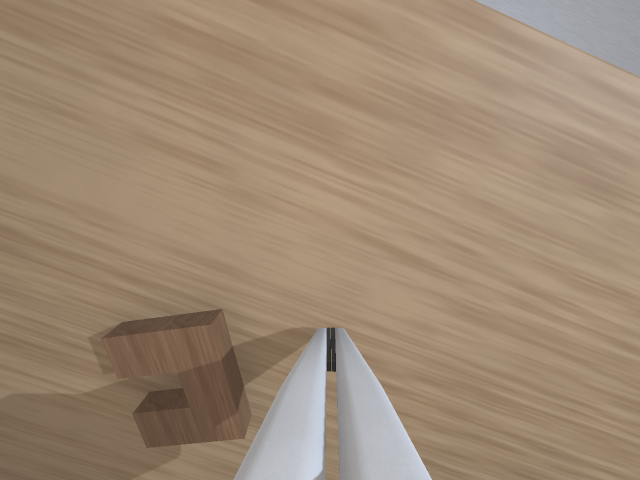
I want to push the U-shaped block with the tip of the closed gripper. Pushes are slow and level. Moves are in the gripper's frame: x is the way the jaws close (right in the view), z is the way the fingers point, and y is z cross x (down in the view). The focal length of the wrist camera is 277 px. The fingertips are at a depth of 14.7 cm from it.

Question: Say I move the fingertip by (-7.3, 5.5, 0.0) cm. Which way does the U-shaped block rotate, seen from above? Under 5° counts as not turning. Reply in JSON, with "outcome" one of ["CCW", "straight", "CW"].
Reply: {"outcome": "CW"}

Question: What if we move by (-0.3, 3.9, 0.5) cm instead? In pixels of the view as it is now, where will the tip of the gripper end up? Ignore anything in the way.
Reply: (327, 385)

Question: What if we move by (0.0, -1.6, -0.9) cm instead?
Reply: (330, 314)

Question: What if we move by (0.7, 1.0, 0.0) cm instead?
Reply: (343, 349)

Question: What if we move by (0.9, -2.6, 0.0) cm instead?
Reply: (347, 287)
